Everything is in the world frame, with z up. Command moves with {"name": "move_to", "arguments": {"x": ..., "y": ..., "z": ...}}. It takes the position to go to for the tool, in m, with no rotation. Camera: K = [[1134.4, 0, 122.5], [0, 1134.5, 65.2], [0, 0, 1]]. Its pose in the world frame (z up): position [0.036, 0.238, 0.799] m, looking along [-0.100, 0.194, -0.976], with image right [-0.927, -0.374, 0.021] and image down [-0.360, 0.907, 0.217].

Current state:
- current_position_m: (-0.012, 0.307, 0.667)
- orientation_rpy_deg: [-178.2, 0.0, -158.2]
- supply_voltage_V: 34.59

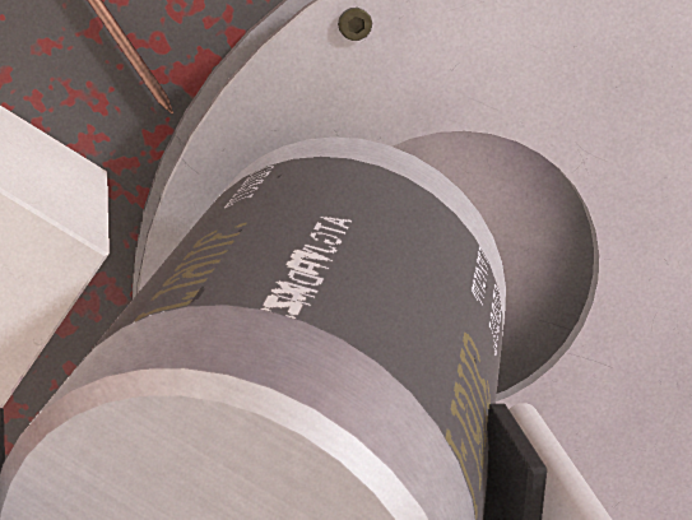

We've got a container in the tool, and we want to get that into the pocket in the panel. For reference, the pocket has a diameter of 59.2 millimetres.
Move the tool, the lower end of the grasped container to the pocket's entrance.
{"name": "move_to", "arguments": {"x": -0.038, "y": 0.305, "z": 0.648}}
